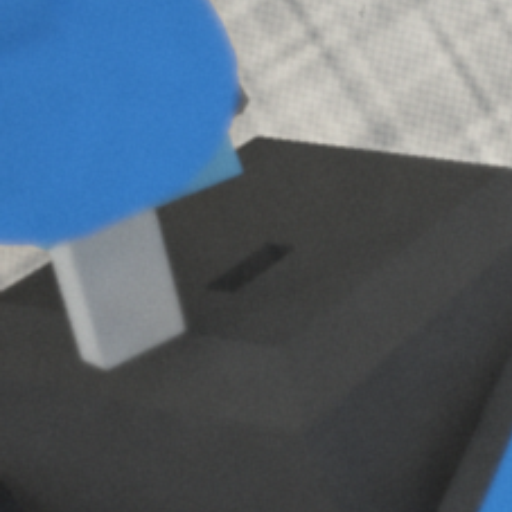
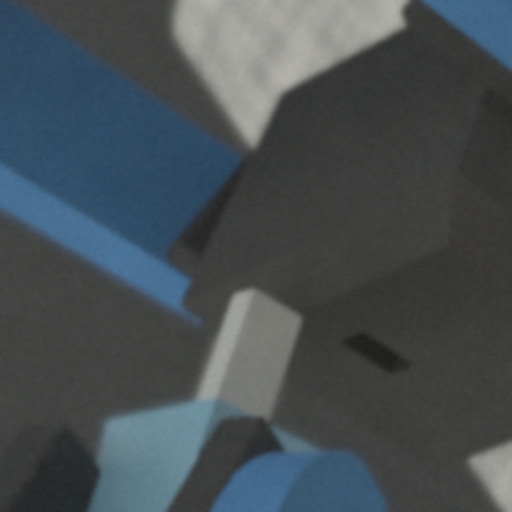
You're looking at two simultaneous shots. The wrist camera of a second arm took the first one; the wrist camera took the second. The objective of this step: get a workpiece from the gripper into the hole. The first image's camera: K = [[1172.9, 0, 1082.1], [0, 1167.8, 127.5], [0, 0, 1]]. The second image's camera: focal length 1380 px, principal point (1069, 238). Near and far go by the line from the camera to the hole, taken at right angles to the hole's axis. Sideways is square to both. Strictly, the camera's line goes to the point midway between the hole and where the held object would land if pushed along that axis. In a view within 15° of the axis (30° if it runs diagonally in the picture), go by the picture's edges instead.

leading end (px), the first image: (135, 345)
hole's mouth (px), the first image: (251, 267)
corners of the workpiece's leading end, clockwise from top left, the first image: (83, 361), (163, 322), (185, 331), (105, 370)
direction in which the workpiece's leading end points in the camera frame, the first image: [-0.11, 0.90, 0.42]
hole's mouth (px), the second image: (377, 353)
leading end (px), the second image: (269, 305)
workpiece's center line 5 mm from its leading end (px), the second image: (242, 382)
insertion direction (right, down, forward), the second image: [-0.06, -0.74, 0.67]
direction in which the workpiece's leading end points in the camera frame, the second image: [-0.02, -0.84, 0.55]
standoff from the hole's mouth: 0.7 mm
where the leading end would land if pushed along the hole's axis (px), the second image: (272, 295)
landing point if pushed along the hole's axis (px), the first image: (141, 357)
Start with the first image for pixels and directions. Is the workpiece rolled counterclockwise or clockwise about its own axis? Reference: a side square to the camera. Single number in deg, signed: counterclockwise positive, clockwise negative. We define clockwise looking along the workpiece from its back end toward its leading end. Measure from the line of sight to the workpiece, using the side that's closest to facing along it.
27
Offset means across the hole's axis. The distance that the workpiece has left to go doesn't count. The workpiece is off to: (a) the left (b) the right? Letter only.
a
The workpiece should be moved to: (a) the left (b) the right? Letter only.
b
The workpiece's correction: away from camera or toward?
Away from the camera.
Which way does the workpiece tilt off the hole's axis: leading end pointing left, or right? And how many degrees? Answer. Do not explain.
9° left
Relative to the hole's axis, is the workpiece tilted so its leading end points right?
no
